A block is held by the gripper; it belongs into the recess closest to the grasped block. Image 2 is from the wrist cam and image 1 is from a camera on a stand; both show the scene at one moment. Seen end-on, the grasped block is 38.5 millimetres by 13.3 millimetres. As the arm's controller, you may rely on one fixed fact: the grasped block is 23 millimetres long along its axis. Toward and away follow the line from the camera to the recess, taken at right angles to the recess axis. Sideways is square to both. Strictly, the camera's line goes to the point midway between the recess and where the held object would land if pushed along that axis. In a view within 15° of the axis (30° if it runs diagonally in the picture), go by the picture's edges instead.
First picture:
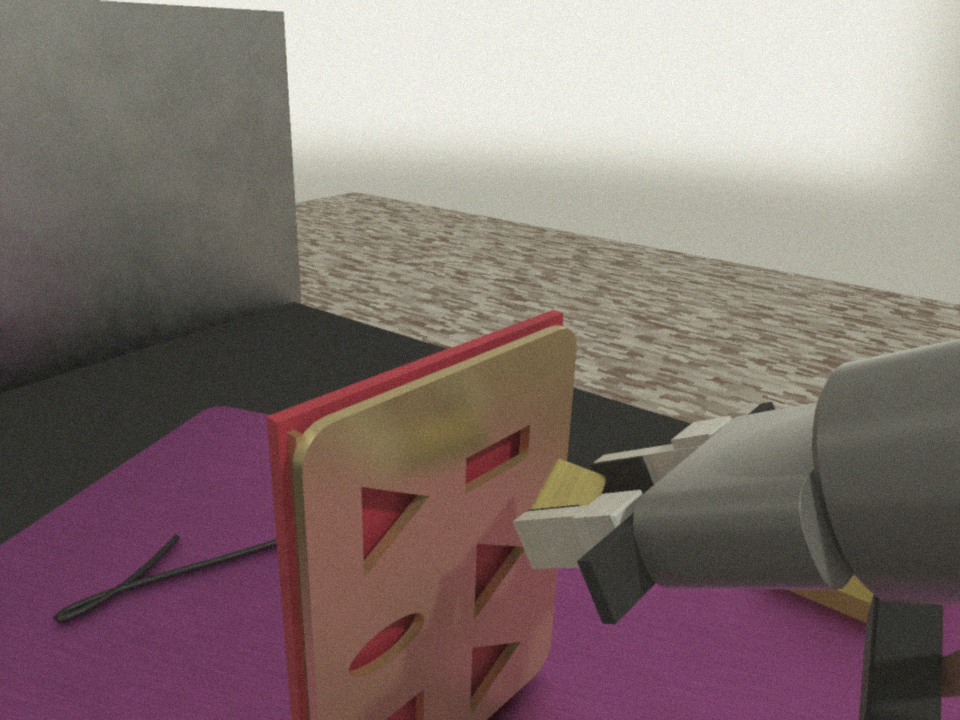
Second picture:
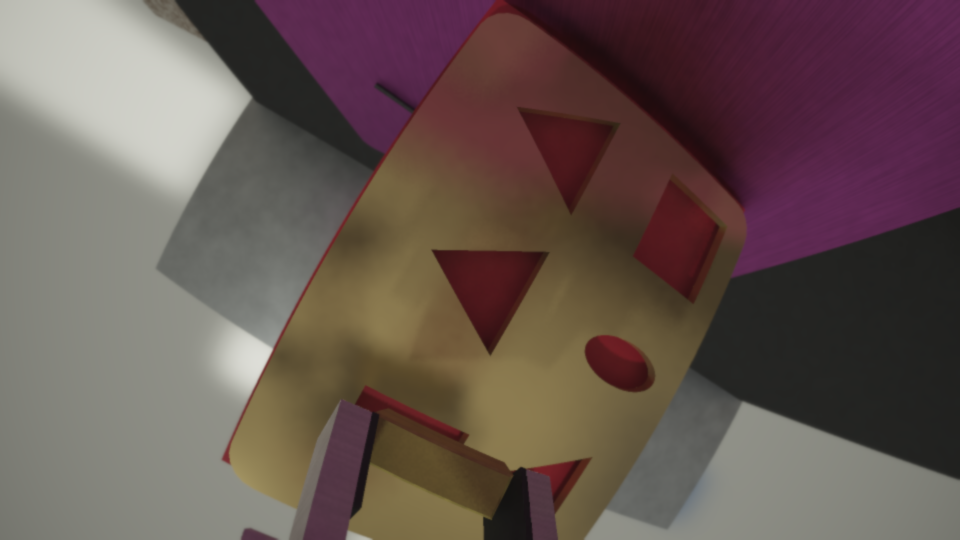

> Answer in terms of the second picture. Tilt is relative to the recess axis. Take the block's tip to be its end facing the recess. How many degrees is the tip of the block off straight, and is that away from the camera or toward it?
22°, away from the camera
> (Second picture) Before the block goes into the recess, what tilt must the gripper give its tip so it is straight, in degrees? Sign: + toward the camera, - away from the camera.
+22°
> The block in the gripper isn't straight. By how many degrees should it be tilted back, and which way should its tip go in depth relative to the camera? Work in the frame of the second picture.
22°, tip toward the camera
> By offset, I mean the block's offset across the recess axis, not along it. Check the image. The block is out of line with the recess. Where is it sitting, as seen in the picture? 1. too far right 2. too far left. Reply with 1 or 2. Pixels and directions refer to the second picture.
1
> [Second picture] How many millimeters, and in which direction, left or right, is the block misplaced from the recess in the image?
6 mm, right
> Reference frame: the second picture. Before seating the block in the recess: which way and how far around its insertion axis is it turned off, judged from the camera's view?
counterclockwise 3°
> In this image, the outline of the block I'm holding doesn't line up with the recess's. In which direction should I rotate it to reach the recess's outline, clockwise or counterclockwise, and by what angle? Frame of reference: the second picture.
Clockwise, 3°.
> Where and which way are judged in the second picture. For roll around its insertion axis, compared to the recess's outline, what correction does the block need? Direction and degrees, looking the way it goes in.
Clockwise 3°
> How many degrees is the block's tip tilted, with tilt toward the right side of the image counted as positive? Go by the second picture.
7°
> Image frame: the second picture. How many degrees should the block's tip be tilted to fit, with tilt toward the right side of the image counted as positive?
-7°
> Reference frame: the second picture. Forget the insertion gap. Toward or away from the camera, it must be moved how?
Away from the camera
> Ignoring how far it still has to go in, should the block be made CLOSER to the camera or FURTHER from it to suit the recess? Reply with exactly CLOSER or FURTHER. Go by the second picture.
FURTHER
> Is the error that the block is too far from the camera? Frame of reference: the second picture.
No
